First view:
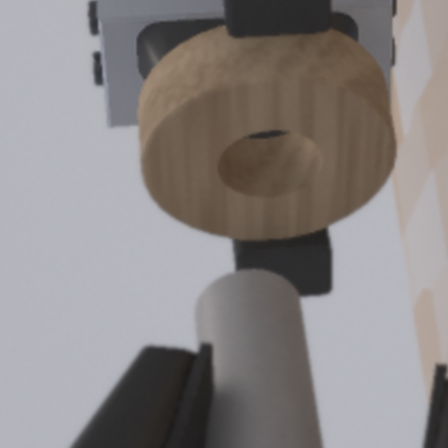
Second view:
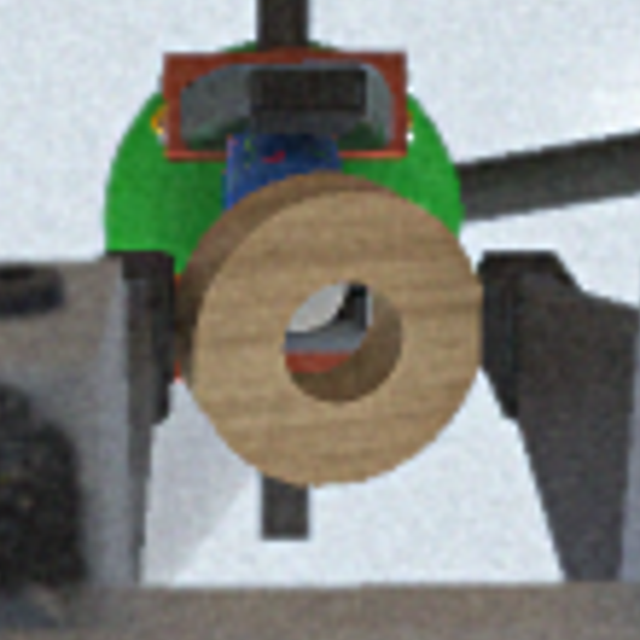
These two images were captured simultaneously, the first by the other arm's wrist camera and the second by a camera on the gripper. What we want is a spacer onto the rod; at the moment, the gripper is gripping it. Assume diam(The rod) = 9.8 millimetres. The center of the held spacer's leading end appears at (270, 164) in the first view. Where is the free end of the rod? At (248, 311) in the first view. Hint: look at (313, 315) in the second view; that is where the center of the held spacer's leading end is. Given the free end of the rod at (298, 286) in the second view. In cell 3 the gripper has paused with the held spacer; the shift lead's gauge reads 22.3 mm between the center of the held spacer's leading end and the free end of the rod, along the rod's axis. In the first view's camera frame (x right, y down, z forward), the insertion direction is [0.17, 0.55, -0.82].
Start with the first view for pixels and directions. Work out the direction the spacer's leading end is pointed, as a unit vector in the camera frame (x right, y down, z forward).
[0.15, 0.76, -0.64]

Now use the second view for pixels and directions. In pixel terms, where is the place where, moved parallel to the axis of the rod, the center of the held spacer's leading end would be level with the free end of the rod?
(303, 249)

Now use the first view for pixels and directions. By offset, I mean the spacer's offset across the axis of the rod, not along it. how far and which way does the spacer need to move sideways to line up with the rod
4.0 mm left

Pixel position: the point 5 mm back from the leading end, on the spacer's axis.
(266, 127)

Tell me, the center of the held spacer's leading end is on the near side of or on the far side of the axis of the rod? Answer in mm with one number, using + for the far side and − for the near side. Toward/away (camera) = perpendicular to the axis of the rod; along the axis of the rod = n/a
-0.2

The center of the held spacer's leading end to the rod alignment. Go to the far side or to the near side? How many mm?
0.2 mm to the far side

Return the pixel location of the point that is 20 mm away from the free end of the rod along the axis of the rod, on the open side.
(233, 184)

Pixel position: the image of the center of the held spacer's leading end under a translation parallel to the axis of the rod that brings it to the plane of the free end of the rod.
(291, 303)

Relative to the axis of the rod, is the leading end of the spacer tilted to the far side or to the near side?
Far side

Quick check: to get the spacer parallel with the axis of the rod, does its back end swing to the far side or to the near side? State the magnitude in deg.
15.6° to the far side

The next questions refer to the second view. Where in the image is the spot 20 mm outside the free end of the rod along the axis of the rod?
(306, 349)
